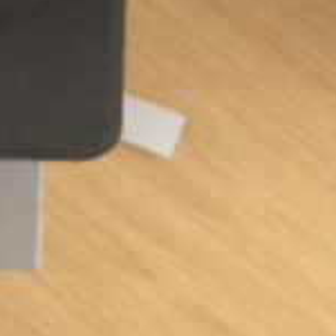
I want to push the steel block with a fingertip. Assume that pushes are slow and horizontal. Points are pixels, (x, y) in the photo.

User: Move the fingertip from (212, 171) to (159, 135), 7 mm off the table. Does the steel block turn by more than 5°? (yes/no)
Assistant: no

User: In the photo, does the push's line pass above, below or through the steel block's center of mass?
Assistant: Through it

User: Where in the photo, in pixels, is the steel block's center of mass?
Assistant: (141, 123)
